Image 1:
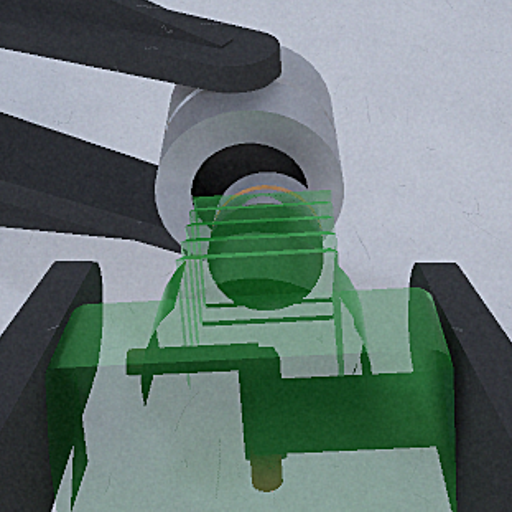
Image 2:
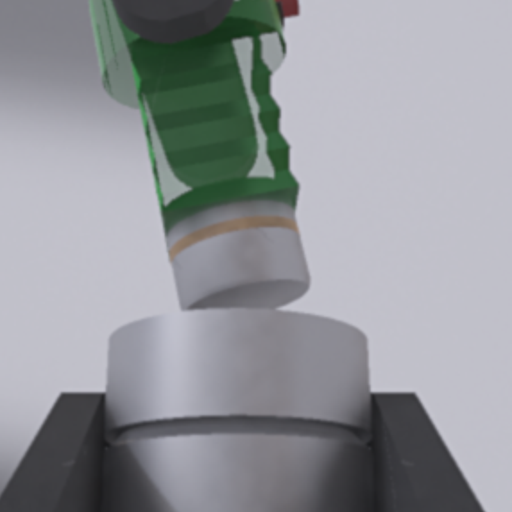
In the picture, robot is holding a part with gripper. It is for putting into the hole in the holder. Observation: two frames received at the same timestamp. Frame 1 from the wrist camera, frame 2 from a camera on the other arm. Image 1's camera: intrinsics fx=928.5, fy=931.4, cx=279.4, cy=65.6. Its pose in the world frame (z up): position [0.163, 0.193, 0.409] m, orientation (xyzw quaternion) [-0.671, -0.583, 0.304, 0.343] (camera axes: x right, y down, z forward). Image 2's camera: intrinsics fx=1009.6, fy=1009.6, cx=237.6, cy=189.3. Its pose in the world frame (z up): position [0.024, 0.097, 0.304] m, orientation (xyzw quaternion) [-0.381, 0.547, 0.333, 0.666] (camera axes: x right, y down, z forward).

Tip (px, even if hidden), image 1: (268, 220)
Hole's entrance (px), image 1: (249, 193)
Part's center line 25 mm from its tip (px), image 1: (262, 304)
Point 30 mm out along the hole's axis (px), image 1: (247, 332)
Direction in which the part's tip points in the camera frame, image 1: [0.02, -0.23, 0.97]
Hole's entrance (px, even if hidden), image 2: (238, 344)
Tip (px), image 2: (247, 301)
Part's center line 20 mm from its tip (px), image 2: (212, 144)
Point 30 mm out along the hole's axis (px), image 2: (238, 101)
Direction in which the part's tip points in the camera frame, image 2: [0.21, 0.91, -0.36]
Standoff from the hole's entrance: 0.0056 m
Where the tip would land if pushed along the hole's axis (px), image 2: (247, 349)
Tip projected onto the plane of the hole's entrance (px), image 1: (267, 198)
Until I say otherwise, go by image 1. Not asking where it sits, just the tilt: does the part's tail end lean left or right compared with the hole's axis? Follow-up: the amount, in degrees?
2.2 deg left
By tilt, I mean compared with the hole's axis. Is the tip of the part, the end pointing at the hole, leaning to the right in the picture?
Yes
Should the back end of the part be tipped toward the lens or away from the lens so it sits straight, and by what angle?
Away from the lens, 11.8°
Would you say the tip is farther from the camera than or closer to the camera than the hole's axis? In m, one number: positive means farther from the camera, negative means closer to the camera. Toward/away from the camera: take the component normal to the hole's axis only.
0.0009
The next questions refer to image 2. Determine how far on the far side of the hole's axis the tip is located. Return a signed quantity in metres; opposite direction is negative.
0.0026
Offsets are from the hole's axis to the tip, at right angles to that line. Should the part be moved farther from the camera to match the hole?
No
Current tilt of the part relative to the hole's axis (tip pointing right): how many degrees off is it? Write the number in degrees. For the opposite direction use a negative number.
11.9
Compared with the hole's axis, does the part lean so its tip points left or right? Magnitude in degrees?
11.9 deg right
